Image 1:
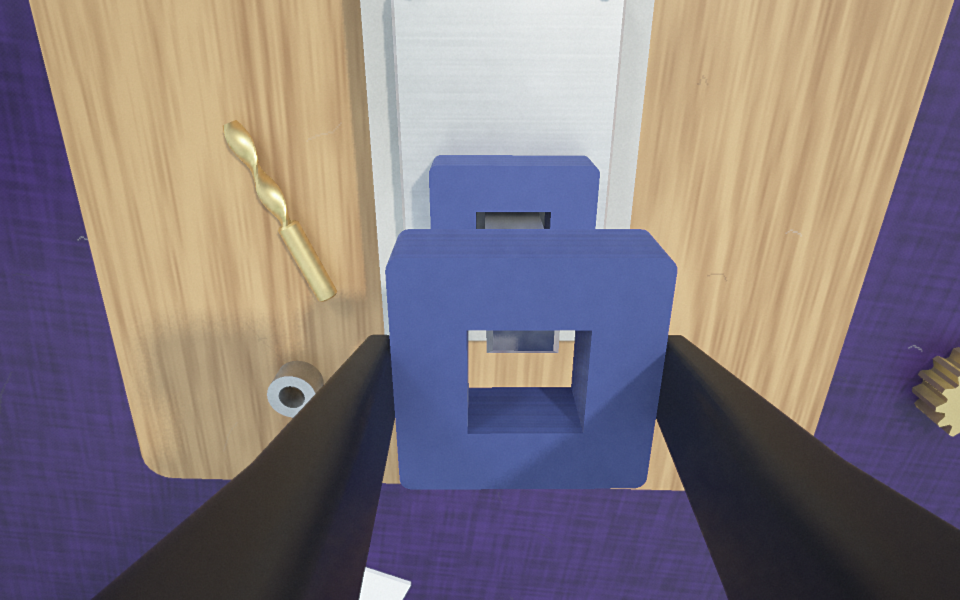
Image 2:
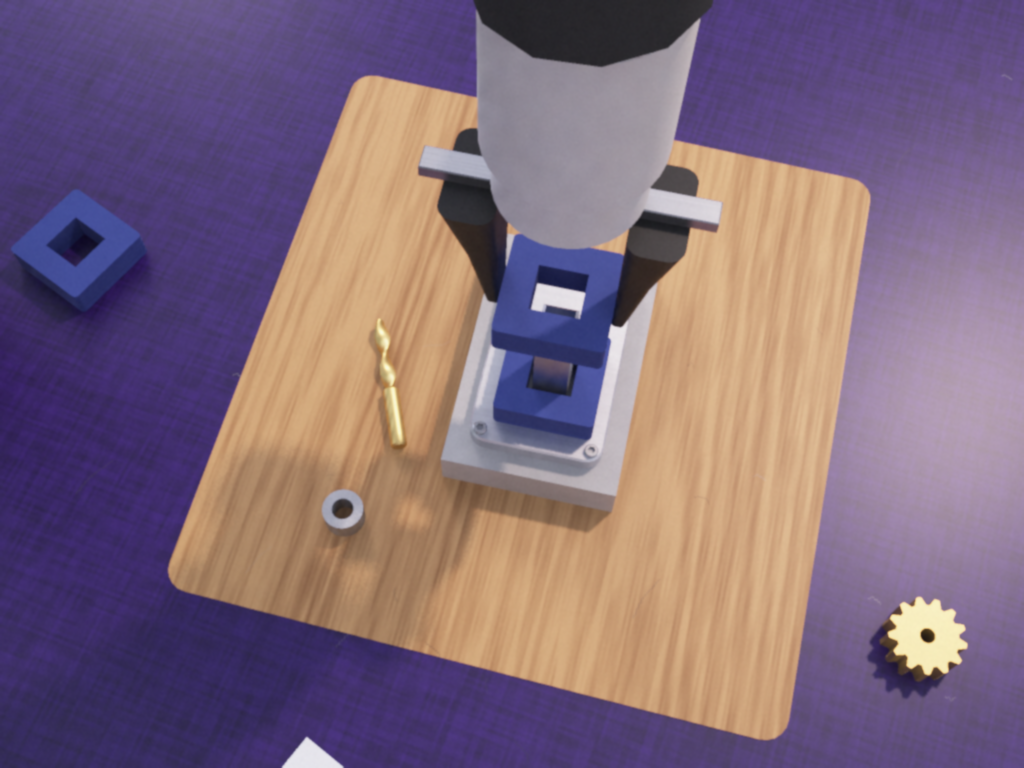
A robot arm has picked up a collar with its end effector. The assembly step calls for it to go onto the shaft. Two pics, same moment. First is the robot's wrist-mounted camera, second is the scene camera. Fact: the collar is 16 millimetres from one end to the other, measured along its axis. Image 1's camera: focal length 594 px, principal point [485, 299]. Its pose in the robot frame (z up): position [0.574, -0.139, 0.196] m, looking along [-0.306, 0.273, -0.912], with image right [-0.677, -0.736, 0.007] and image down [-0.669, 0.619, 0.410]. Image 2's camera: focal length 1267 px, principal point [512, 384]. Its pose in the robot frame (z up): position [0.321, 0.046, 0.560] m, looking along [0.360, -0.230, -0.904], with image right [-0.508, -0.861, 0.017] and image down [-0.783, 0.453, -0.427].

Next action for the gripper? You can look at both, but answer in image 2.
It's lined up and straight, so slide it straight on.
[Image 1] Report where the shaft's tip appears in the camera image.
[524, 323]
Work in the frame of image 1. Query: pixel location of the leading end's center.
[521, 342]
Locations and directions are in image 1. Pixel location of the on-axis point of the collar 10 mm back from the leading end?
[525, 367]
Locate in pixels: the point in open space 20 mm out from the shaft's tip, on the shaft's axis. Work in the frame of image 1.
[531, 372]
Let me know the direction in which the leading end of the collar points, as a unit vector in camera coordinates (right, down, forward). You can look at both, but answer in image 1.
[-0.01, -0.41, 0.91]
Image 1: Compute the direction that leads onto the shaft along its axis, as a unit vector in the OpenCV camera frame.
[-0.01, -0.41, 0.91]
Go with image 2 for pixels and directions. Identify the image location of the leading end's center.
[556, 309]
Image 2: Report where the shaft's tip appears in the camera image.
[558, 321]
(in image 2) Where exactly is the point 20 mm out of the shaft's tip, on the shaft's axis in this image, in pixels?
[560, 298]
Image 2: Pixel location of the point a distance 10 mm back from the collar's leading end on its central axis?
[558, 298]
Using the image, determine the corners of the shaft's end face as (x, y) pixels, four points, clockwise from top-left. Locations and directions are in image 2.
[546, 305], [576, 311], [570, 338], [539, 332]
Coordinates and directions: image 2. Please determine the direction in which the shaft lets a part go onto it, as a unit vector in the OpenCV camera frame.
[-0.02, 0.43, 0.90]
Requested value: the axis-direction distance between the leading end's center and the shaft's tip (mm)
9.2 mm
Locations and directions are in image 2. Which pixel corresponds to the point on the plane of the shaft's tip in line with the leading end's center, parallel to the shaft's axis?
[555, 320]
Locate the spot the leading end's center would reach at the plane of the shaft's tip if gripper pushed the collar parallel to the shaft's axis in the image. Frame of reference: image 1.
[518, 321]
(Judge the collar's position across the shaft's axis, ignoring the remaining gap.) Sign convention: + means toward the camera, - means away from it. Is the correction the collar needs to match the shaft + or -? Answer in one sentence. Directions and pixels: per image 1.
The correction is -.
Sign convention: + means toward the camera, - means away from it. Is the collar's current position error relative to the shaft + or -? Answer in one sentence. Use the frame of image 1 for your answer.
The error is +.
